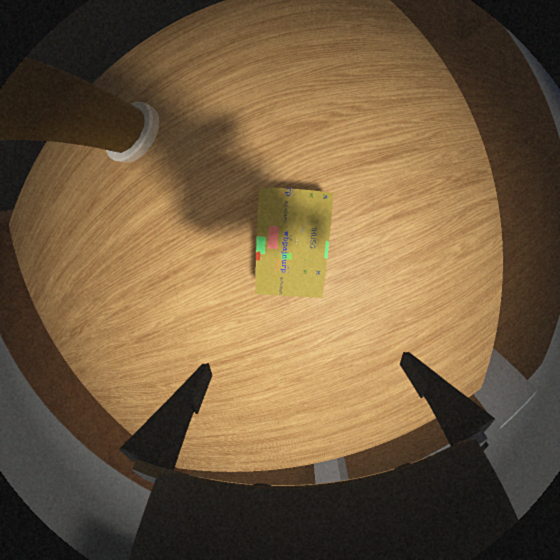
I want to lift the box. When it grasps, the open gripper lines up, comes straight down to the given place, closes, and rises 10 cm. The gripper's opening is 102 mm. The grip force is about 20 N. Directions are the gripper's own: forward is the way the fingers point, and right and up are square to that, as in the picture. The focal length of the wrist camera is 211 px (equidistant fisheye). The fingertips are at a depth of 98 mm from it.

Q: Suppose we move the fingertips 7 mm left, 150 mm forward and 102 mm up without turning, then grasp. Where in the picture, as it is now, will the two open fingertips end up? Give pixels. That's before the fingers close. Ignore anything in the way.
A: [237, 189] and [332, 185]

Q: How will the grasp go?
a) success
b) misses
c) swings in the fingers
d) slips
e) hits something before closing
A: d
